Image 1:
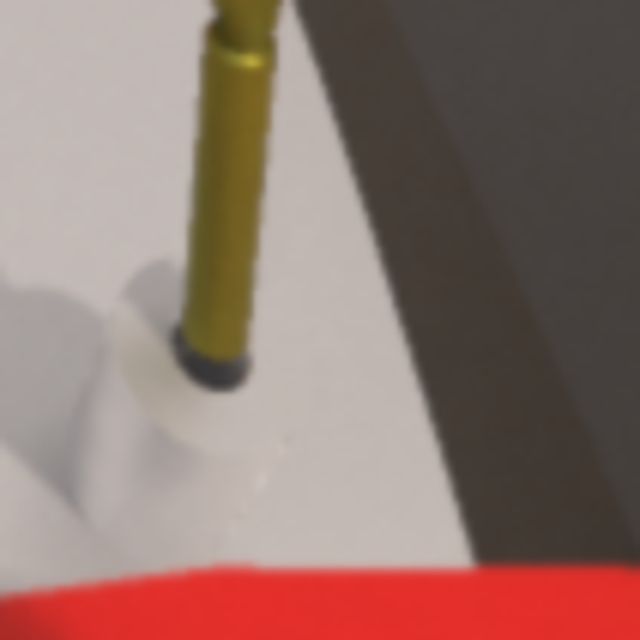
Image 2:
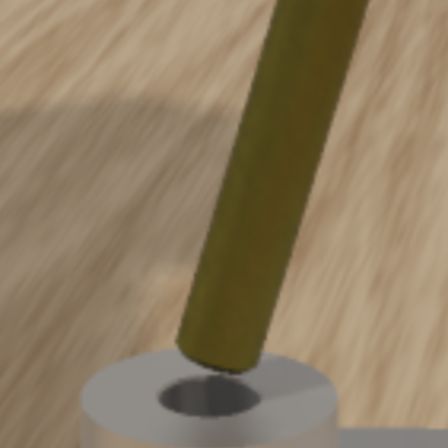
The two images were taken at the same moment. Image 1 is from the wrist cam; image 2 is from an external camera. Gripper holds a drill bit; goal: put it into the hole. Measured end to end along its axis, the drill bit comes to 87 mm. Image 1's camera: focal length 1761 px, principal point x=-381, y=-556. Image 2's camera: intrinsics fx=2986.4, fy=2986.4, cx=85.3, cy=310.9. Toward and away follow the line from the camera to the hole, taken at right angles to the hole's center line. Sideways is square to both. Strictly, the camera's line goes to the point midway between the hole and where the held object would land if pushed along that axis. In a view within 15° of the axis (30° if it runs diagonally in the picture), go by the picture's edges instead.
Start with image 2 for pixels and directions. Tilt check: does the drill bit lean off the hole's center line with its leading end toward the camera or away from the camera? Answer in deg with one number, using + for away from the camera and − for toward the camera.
-5

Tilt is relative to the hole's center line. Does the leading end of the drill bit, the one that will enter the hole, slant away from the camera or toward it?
toward

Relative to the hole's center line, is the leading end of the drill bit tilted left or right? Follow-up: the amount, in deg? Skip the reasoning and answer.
Left, 16°
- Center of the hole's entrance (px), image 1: x=211, y=351
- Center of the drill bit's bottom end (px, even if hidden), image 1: x=215, y=335
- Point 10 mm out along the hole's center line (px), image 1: x=234, y=307
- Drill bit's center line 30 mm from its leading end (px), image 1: x=234, y=108
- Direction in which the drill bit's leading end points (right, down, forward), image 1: [0.08, 0.91, 0.42]
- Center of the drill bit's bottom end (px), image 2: x=214, y=360
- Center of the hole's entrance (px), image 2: x=209, y=395
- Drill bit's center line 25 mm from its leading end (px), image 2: x=309, y=44
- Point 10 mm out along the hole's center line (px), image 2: x=208, y=271
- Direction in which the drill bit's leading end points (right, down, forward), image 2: [-0.26, 0.92, 0.29]
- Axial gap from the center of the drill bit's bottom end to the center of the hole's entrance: 3 mm
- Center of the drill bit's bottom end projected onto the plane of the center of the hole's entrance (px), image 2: x=214, y=394
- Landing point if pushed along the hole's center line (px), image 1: x=209, y=347

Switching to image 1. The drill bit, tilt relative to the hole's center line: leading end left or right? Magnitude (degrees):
Right, 13°

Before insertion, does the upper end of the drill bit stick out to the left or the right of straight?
left

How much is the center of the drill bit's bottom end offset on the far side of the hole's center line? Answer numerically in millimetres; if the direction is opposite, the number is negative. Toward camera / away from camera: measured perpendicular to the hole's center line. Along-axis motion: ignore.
0

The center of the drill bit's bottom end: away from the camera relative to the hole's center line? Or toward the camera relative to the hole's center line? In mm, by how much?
0 mm
